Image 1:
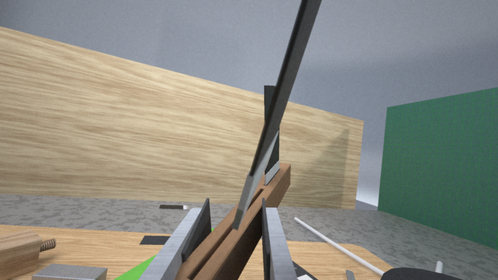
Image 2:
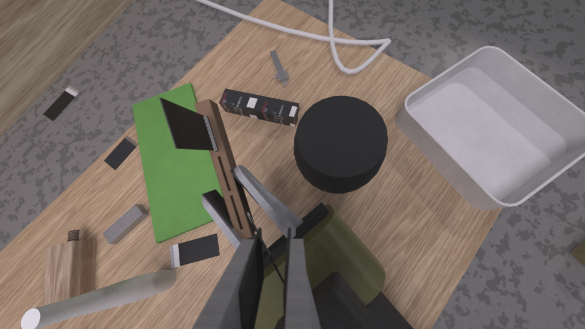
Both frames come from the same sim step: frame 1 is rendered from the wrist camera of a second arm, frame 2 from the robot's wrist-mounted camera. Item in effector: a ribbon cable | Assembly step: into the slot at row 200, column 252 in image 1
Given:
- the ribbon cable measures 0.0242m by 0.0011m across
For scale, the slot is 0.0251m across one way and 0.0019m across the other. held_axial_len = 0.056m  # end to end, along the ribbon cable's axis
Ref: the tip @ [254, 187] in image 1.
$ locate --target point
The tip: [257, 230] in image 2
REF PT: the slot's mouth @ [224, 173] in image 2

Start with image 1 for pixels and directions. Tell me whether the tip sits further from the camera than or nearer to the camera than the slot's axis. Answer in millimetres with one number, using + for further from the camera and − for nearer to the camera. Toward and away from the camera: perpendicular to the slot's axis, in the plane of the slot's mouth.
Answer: -41.4
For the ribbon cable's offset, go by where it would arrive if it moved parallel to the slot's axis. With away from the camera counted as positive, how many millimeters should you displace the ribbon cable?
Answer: 41.4 mm
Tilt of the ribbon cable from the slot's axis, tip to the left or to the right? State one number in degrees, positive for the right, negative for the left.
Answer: -15.9
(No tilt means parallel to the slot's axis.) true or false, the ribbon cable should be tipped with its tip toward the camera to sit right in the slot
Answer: true
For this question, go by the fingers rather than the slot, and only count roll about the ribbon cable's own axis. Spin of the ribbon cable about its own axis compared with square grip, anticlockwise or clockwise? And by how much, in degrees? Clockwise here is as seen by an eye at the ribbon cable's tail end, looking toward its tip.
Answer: 26.9 degrees anticlockwise
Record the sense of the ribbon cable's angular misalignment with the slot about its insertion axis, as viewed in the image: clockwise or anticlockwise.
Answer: anticlockwise
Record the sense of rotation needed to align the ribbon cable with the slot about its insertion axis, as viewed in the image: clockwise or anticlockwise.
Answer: clockwise
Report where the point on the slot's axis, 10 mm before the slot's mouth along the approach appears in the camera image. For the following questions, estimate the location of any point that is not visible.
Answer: [251, 181]
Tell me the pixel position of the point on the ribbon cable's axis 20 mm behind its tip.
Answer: [284, 95]
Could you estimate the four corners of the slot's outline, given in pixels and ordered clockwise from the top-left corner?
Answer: [260, 188], [264, 188], [241, 217], [237, 216]
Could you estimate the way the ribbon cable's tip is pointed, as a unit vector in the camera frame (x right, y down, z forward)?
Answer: [-0.25, 0.89, 0.38]
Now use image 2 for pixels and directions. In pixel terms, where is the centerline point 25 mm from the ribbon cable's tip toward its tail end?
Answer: [263, 244]
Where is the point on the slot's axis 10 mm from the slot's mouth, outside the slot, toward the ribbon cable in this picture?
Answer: [219, 174]
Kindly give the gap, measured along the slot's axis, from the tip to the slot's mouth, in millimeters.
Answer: 29.2
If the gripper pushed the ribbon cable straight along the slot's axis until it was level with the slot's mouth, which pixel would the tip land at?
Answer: [264, 216]
